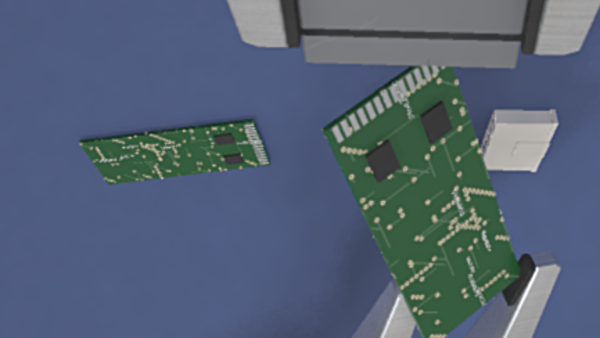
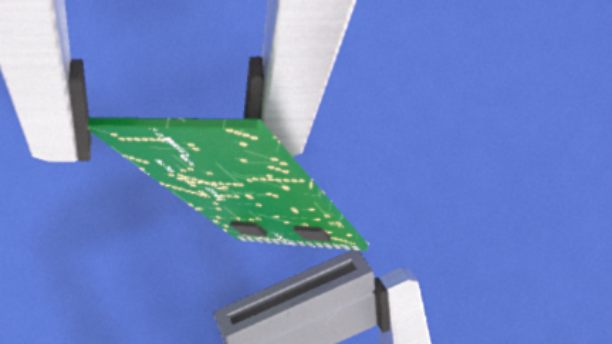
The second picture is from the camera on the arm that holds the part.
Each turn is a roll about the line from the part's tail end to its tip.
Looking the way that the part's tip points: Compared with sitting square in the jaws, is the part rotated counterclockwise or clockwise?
Clockwise

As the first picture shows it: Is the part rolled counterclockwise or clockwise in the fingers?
Counterclockwise

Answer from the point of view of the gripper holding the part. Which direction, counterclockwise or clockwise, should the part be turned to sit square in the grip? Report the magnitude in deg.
12° counterclockwise
